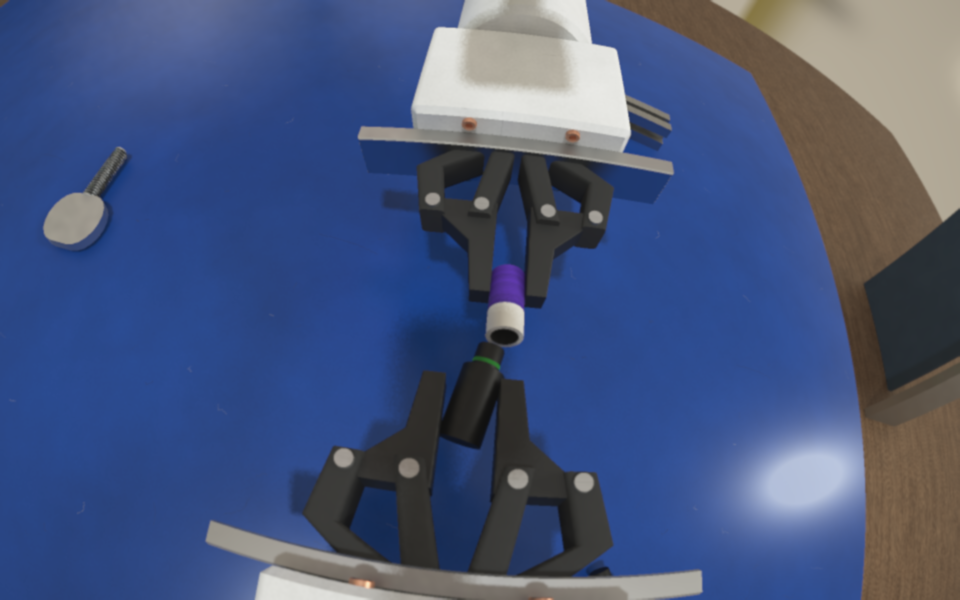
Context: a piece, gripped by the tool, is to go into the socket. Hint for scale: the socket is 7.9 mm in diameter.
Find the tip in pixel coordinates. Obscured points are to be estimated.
[491, 347]
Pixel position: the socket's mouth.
[504, 337]
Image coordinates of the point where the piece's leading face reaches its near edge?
[491, 342]
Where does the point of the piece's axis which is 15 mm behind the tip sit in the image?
[474, 398]
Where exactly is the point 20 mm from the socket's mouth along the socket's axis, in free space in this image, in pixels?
[500, 403]
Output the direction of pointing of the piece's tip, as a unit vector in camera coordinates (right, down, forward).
[0.32, -0.84, 0.44]
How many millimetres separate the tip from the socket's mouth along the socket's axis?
2.8 mm
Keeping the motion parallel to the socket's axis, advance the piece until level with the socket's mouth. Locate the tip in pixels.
[492, 339]
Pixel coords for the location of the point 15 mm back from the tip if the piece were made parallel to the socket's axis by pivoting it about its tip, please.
[487, 397]
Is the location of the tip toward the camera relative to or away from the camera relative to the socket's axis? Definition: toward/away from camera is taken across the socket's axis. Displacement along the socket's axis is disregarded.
Away
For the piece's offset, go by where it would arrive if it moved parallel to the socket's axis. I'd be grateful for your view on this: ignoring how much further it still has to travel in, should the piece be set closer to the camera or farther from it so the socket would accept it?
closer
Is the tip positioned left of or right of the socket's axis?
Left
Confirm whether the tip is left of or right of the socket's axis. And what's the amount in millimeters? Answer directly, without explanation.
3.3 mm left
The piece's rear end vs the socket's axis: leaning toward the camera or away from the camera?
Away
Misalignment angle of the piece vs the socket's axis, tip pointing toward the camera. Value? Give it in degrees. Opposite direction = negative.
11.1
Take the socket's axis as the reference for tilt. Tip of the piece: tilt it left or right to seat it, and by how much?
Left by 13.9°
